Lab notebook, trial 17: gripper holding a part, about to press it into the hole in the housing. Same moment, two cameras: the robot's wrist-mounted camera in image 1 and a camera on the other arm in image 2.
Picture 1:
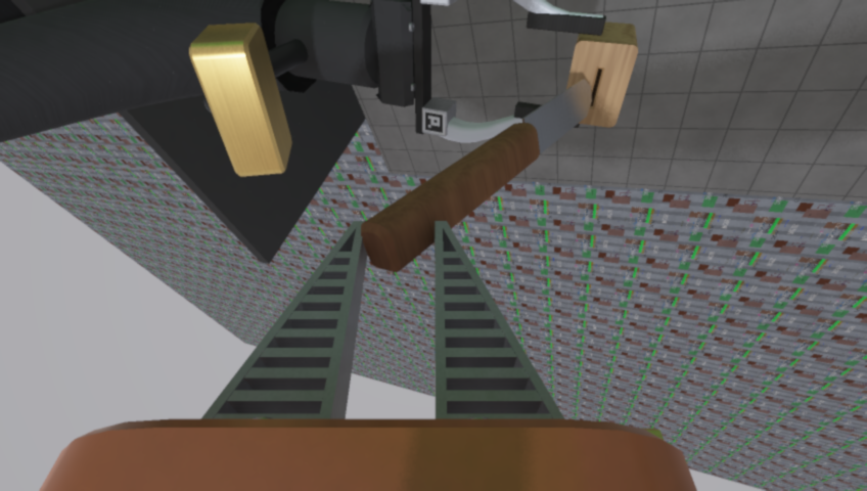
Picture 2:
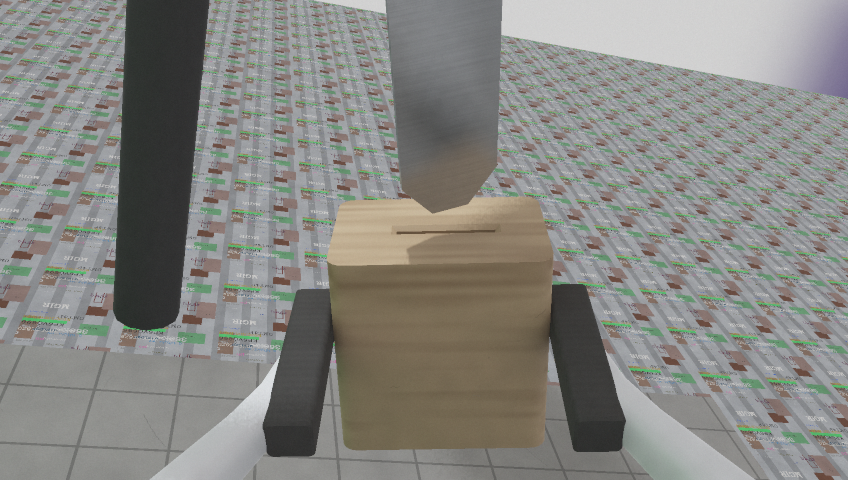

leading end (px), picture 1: [590, 93]
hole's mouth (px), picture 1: [595, 88]
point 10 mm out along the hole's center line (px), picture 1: [594, 95]
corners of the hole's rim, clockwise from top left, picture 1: [598, 69], [602, 69], [592, 107], [588, 106]
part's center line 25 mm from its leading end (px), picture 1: [570, 108]
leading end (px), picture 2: [449, 208]
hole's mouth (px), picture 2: [445, 228]
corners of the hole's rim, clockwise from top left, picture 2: [396, 227], [495, 225], [496, 230], [396, 232]
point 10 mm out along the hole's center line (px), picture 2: [445, 181]
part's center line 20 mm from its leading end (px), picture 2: [447, 124]
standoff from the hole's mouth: 5.2 mm
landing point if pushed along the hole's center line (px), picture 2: [450, 232]
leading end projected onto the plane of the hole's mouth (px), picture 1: [591, 89]

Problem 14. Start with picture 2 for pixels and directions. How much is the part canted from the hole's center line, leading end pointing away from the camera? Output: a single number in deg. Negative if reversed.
20

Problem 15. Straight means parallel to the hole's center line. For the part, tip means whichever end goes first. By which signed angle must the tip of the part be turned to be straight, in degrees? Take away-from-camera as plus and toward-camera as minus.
-20°

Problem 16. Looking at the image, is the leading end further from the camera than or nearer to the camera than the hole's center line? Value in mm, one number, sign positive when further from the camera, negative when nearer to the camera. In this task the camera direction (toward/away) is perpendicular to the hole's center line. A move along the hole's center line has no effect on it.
-1.8

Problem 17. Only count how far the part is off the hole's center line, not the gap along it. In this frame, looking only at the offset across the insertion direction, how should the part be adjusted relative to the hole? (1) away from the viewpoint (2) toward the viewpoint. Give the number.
1

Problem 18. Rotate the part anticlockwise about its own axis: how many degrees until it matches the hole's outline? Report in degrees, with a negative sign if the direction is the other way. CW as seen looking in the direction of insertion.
-19

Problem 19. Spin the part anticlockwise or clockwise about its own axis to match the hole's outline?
clockwise

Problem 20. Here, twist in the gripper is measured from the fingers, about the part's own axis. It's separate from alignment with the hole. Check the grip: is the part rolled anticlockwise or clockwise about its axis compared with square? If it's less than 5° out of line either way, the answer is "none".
anticlockwise
